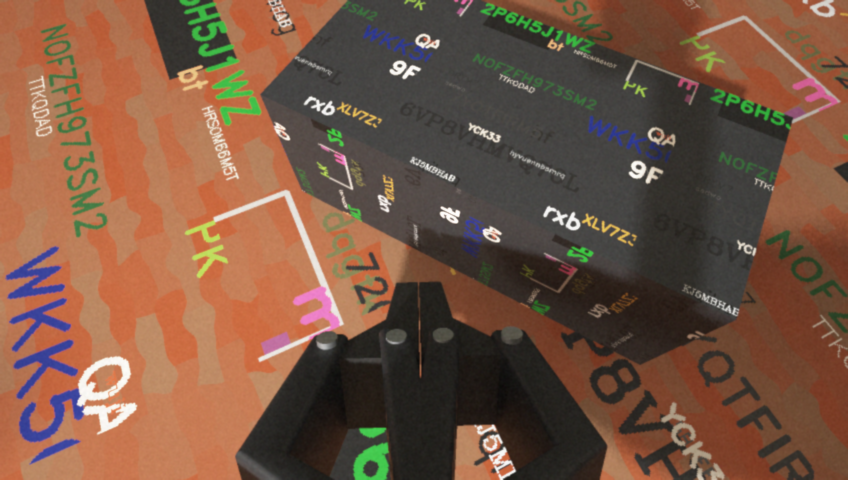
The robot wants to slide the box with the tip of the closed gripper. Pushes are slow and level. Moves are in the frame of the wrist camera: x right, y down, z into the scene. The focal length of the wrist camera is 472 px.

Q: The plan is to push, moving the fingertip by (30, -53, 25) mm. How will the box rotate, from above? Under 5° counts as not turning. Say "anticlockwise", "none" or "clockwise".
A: none

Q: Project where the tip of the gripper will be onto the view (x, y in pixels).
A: (509, 145)

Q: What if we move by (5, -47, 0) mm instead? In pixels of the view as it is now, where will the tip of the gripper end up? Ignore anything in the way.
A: (436, 146)

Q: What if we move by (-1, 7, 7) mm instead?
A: (416, 334)

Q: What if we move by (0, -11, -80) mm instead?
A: (412, 324)
